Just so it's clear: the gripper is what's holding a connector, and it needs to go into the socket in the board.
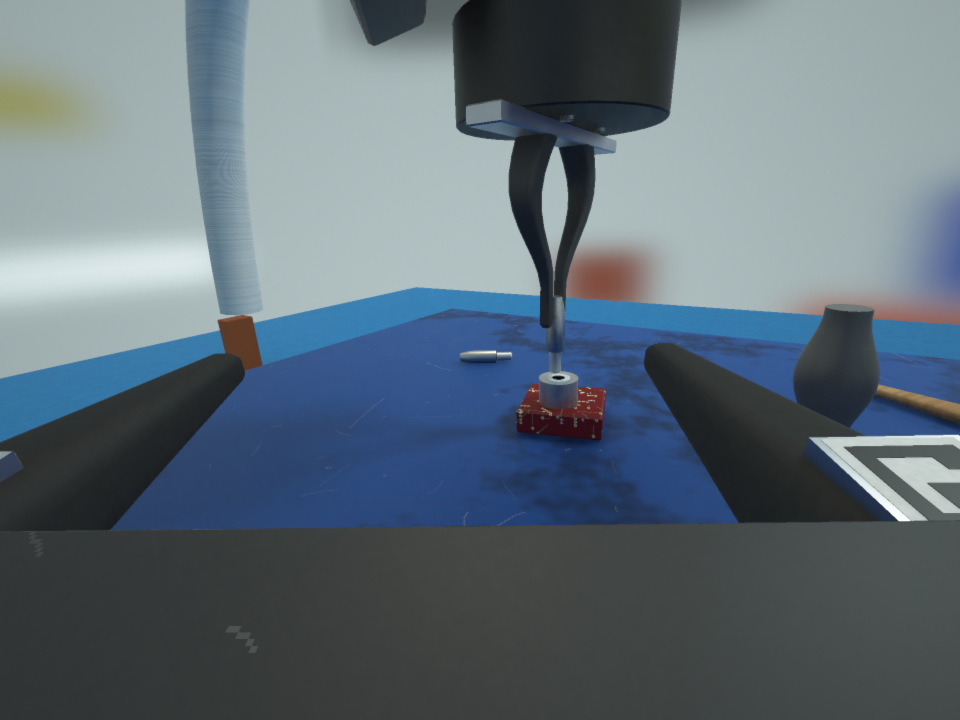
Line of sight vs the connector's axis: 70°
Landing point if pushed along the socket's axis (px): [555, 376]
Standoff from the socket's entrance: 2.4 mm
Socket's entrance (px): [558, 377]
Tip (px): [555, 372]
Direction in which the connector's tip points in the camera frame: [0.05, 0.95, 0.31]
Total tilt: 0°
